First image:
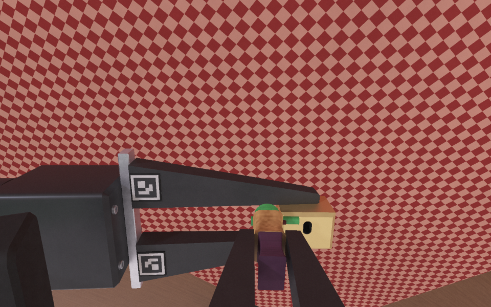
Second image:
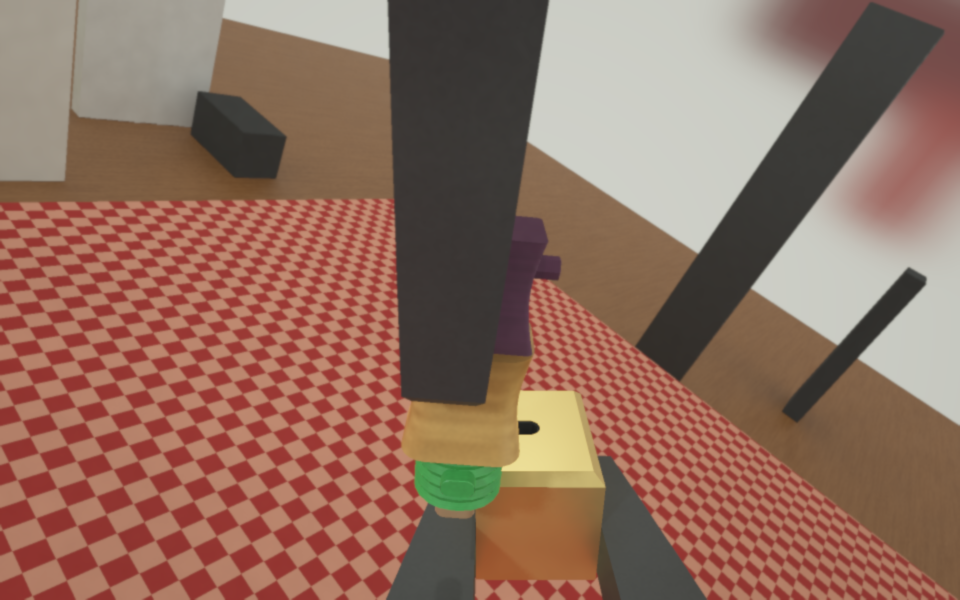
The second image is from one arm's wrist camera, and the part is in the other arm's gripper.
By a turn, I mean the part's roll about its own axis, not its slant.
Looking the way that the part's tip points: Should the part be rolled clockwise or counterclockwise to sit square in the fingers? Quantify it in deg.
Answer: 0°
